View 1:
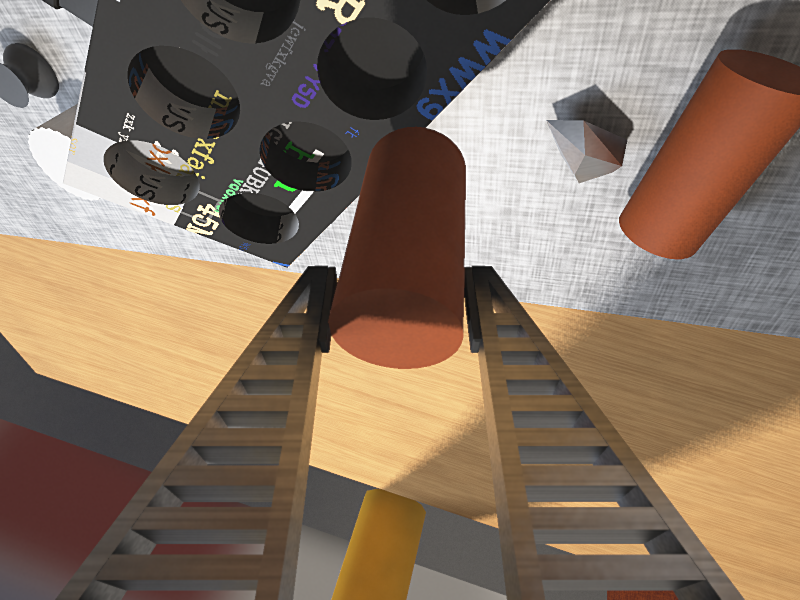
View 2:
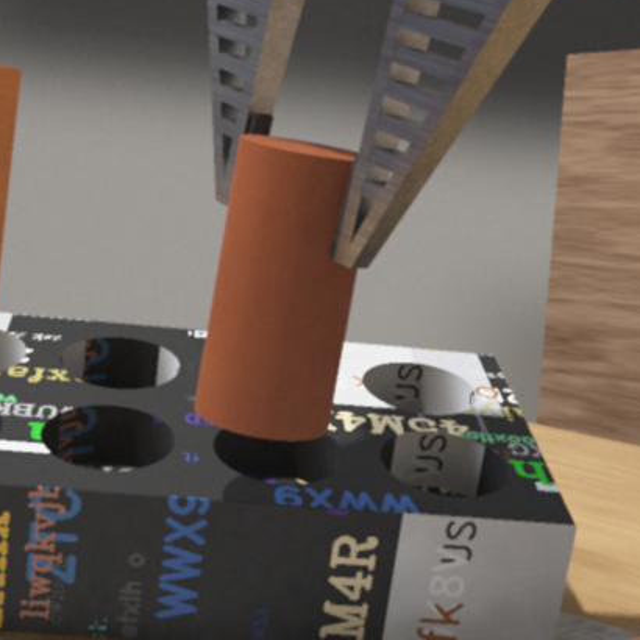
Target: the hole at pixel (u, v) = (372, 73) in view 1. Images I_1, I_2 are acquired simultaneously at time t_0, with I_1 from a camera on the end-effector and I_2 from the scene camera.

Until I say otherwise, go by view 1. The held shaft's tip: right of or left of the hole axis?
Right

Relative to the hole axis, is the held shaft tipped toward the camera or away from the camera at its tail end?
Toward

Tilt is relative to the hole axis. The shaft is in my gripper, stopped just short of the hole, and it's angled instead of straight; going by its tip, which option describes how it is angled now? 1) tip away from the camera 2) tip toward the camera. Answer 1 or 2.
1

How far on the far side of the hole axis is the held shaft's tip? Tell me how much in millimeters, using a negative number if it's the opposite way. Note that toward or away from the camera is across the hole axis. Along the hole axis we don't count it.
17.5

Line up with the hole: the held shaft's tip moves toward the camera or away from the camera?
Toward

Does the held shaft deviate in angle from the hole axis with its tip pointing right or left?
Right

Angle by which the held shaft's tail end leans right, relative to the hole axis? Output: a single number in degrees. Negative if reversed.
-6

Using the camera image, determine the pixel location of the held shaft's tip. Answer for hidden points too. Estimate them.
(416, 172)

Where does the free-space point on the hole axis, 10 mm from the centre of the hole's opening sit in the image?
(371, 97)

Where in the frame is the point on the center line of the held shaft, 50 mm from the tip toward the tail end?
(398, 311)

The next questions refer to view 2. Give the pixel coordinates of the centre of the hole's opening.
(278, 449)

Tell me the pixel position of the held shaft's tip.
(261, 416)

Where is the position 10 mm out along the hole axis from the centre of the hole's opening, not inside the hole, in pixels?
(284, 409)

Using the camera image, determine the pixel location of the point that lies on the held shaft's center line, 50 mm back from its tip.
(304, 175)

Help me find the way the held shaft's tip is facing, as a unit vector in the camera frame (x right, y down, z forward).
[-0.17, 0.98, 0.10]

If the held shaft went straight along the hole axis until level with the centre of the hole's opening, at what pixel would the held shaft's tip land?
(251, 496)

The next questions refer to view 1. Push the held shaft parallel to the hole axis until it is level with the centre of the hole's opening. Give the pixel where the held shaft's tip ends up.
(415, 128)
